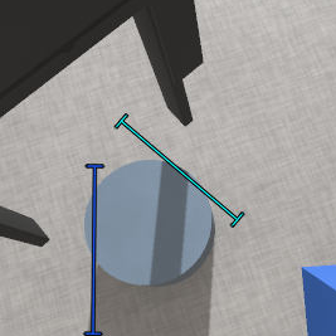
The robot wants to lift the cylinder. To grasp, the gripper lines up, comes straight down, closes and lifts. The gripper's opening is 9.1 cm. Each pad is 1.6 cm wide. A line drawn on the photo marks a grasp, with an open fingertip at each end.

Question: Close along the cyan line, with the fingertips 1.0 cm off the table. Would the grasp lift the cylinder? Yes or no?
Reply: No
